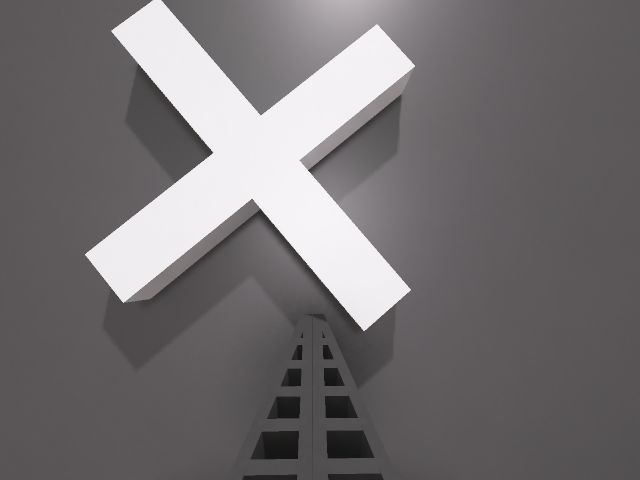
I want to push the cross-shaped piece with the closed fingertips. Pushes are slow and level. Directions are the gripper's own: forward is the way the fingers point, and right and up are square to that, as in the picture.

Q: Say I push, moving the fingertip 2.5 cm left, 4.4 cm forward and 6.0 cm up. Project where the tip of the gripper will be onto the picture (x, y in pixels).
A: [255, 149]

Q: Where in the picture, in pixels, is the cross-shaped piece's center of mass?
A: [260, 165]

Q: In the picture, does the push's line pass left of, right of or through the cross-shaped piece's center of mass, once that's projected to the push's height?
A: Through it

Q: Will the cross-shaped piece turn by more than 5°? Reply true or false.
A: false
